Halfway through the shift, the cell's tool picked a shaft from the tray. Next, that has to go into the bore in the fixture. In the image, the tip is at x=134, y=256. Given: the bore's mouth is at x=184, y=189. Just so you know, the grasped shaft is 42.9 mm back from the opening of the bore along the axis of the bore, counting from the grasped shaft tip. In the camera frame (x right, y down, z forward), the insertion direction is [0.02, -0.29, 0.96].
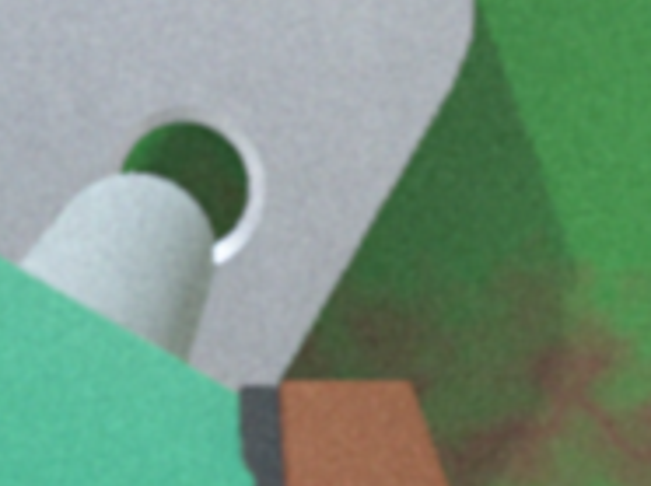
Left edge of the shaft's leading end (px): x=52, y=255
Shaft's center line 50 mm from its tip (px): x=48, y=417
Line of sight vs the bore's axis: 6 degrees
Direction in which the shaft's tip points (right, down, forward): [0.07, -0.34, 0.94]
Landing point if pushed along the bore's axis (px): x=153, y=201
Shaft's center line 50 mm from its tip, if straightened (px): x=92, y=375

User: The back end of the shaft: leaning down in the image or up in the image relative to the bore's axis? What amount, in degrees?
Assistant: Down, 3 degrees

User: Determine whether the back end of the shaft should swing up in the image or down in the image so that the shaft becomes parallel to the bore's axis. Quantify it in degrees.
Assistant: Up, 3 degrees

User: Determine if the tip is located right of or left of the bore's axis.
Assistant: Left

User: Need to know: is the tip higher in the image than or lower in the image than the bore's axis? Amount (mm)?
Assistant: Lower, 1.4 mm

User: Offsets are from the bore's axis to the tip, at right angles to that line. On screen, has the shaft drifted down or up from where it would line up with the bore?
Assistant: Down

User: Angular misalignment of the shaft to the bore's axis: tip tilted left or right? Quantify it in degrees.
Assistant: Right, 3 degrees

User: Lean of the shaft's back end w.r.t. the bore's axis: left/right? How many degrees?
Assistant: Left, 3 degrees
